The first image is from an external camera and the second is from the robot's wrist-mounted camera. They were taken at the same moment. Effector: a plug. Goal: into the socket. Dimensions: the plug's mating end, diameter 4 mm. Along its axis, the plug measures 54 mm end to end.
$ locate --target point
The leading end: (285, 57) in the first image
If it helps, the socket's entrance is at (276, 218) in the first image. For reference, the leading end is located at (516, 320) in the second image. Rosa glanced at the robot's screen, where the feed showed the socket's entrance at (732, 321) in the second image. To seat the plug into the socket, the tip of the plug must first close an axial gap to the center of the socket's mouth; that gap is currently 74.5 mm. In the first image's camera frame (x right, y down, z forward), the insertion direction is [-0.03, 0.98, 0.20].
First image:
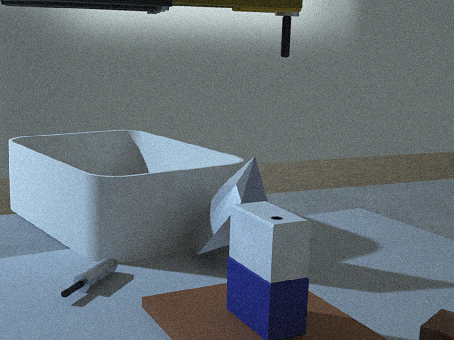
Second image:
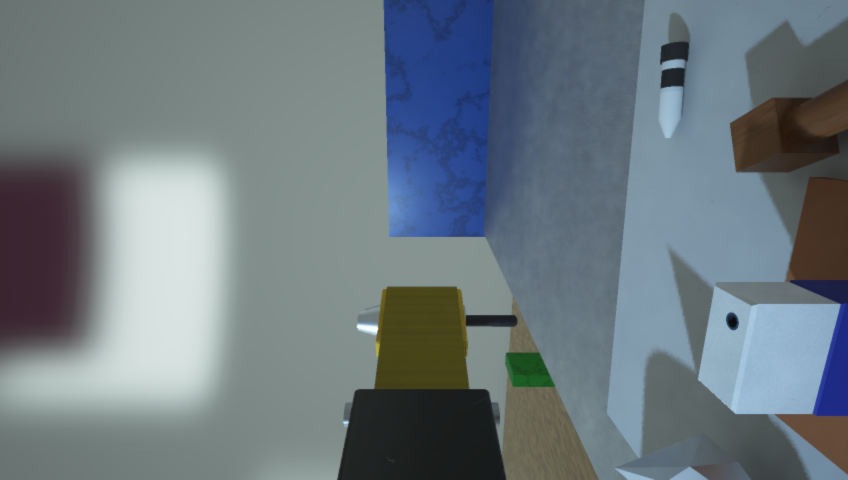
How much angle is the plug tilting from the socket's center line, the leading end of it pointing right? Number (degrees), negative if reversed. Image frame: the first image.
0
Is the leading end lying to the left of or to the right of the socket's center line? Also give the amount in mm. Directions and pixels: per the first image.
0 mm
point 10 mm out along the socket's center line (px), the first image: (277, 197)
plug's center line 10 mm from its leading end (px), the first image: (286, 34)
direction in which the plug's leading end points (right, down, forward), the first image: [-0.03, 0.98, 0.21]
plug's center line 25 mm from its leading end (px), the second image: (444, 320)
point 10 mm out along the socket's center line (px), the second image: (703, 321)
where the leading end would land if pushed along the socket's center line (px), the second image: (732, 320)
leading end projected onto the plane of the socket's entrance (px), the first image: (277, 218)
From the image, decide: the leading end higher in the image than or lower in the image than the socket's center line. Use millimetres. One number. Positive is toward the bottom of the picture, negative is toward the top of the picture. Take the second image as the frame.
0
